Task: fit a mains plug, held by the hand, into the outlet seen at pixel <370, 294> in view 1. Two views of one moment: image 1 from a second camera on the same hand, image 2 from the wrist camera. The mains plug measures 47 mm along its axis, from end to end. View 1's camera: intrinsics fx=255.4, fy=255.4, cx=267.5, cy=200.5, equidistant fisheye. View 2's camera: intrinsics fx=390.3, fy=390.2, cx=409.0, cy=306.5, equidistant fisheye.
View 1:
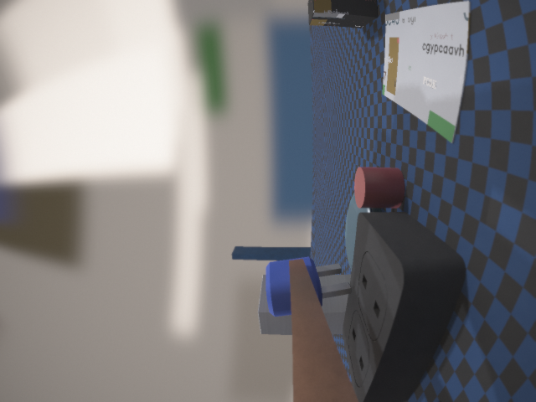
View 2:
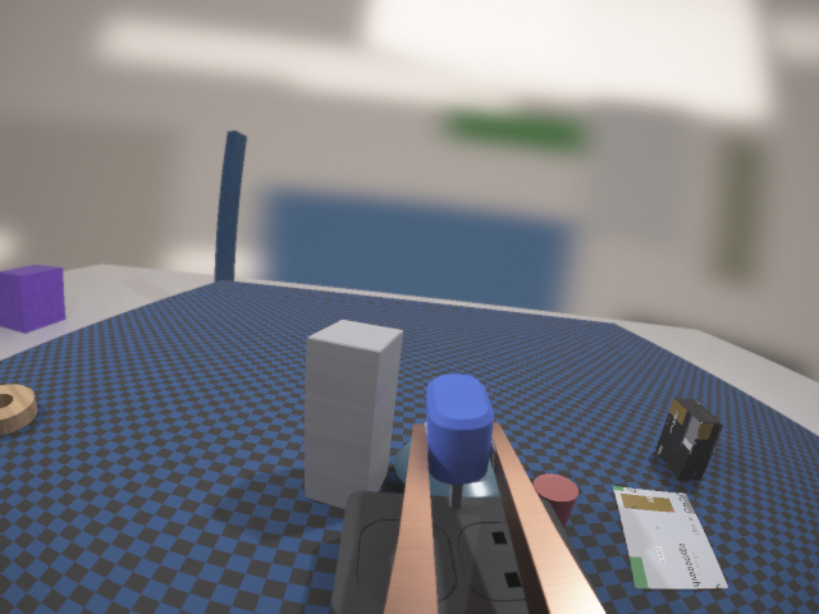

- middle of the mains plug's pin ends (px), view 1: (345, 277)
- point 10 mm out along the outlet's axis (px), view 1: (349, 295)
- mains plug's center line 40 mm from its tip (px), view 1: (280, 287)
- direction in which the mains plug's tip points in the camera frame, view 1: [0.99, -0.13, -0.04]
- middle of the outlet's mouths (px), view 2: (505, 557)
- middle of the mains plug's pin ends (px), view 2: (452, 487)
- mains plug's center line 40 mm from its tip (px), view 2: (458, 411)
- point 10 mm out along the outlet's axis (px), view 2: (512, 539)
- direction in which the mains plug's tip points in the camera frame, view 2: [0.00, 0.96, 0.28]
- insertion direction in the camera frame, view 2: [-0.11, 0.97, 0.20]
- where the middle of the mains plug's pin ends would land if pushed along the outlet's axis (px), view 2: (451, 492)
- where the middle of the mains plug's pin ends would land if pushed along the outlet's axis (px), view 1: (349, 277)

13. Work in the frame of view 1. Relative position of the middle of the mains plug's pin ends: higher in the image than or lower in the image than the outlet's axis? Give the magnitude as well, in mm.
higher, 9.8 mm

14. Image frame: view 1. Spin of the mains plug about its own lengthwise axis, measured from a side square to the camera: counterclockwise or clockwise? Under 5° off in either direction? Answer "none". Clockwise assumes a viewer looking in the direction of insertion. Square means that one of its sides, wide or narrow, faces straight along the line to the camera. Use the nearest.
clockwise

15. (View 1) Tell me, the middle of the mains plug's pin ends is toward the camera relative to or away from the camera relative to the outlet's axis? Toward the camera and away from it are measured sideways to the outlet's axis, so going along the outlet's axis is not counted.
away

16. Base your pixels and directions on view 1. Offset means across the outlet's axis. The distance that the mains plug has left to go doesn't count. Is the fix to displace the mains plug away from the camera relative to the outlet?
No

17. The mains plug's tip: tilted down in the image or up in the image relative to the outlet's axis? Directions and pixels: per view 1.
up

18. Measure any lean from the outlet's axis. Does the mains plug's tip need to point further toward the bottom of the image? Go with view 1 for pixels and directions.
Yes
